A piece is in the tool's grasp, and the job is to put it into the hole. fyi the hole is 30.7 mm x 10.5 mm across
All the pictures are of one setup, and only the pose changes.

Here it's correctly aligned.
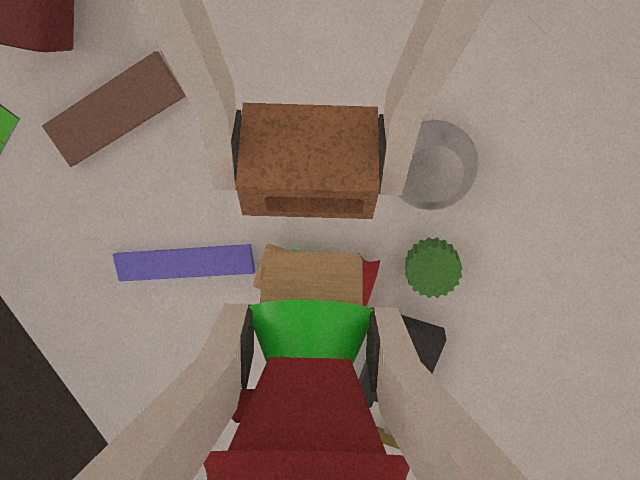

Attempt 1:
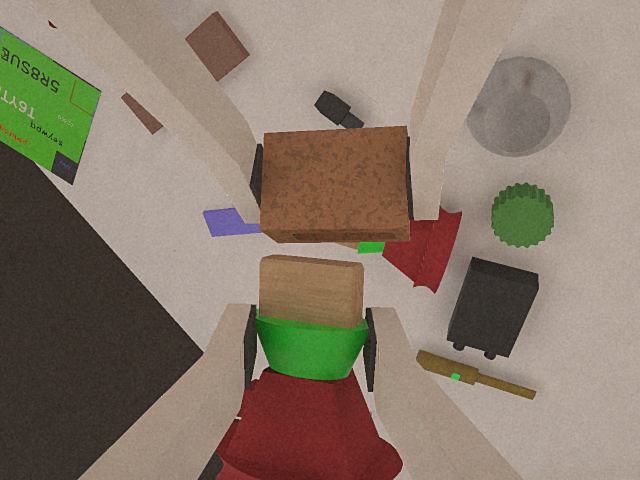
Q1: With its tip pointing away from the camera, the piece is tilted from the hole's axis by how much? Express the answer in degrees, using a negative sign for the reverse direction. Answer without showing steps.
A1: -19
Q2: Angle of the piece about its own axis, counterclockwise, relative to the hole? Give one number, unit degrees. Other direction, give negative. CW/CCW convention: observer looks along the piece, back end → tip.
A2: 12
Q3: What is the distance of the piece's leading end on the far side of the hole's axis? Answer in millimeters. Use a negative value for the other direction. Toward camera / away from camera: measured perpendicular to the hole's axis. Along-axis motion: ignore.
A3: -10
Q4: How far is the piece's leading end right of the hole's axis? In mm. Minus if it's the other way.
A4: -9

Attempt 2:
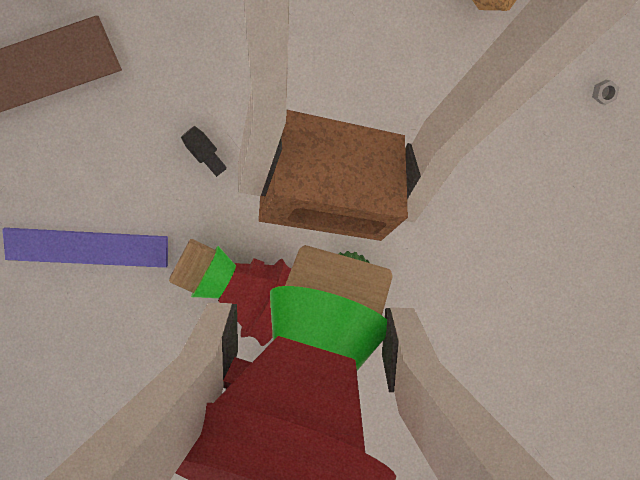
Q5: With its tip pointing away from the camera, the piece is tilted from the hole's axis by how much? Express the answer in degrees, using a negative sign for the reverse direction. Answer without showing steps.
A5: 11
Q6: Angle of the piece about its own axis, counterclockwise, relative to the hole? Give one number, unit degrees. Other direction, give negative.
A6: 18
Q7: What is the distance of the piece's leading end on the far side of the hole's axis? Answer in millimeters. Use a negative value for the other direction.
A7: 1
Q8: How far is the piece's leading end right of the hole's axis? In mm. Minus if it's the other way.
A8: 3

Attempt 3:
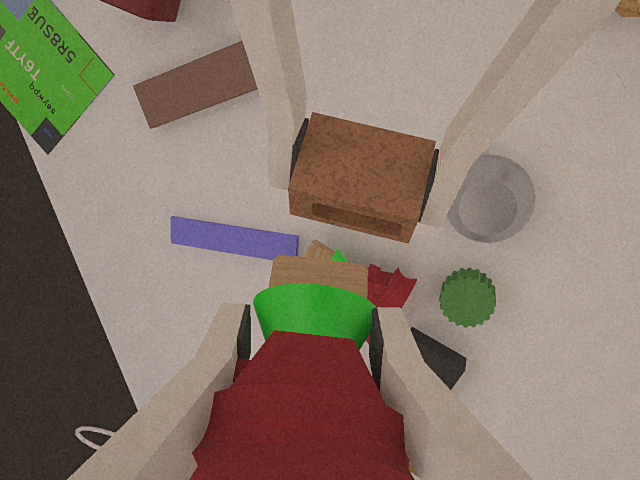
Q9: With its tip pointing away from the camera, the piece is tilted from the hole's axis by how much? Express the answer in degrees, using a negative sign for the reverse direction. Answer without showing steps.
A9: 25
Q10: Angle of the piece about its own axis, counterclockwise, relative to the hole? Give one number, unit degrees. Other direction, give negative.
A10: 0
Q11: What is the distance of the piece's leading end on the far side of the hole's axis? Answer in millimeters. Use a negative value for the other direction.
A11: -3
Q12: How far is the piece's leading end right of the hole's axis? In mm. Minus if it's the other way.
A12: -7

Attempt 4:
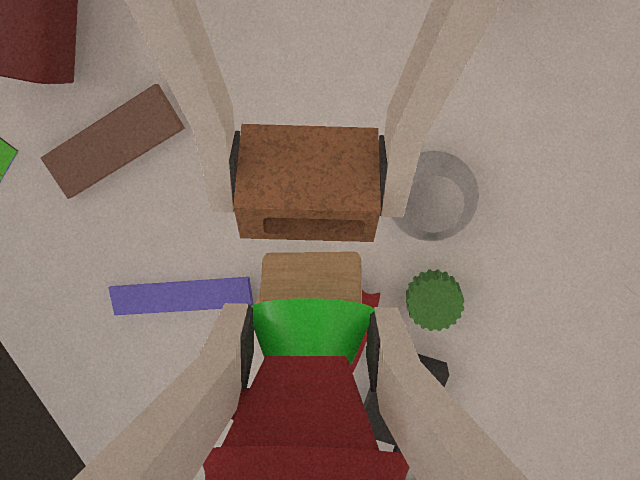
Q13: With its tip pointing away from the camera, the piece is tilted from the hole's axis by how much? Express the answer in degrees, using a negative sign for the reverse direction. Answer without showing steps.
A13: -2
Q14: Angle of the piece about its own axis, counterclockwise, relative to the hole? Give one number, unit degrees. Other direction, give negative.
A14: 7
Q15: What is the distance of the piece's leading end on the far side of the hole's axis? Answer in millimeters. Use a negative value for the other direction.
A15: 3
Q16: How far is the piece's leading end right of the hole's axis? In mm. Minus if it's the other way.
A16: 0

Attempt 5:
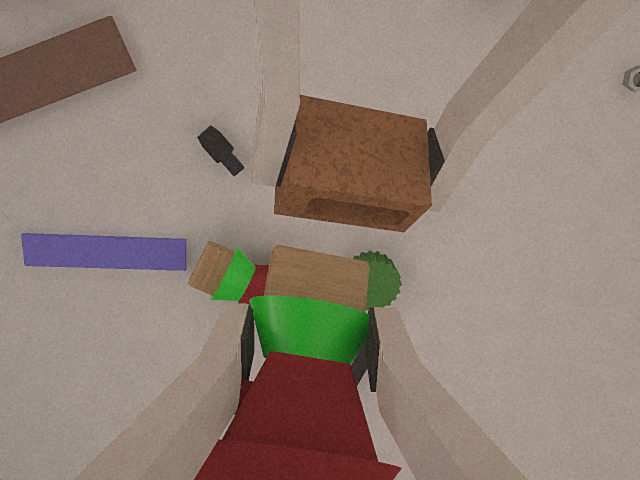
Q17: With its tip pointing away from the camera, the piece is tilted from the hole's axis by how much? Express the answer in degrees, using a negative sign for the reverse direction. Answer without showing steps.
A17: 1
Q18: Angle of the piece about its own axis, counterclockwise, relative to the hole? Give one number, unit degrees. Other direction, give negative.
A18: 5
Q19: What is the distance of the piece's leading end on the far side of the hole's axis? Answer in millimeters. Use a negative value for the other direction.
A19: 7
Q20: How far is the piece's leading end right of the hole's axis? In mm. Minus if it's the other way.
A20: -11

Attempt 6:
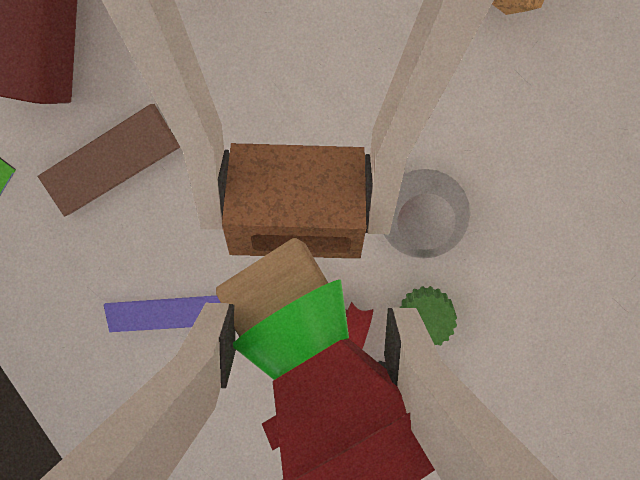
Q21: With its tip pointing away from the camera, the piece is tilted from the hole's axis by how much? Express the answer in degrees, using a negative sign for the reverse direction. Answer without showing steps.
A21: -10
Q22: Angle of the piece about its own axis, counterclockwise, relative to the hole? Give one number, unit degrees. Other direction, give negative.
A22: 19
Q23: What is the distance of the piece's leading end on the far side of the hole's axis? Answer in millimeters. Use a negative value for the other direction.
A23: -4
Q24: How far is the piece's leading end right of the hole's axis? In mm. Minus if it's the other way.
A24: -12

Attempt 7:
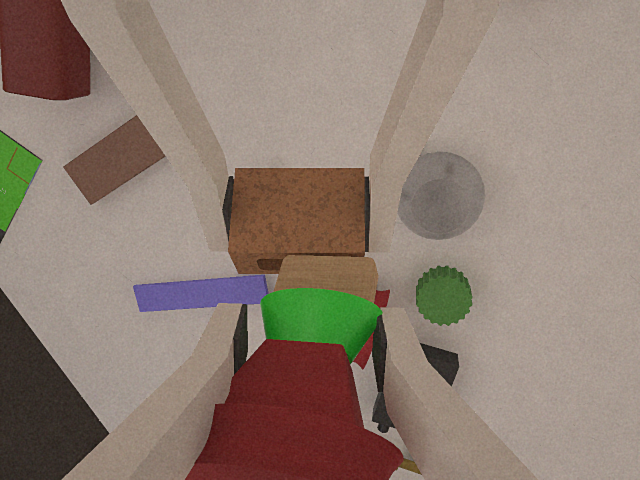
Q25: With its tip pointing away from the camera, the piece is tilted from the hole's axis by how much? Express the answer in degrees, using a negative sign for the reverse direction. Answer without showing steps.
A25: 15
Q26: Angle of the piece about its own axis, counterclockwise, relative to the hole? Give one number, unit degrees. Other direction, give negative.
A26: 12
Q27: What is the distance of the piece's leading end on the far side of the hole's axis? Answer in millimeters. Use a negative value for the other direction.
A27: -9
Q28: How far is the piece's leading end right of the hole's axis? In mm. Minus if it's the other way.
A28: 8
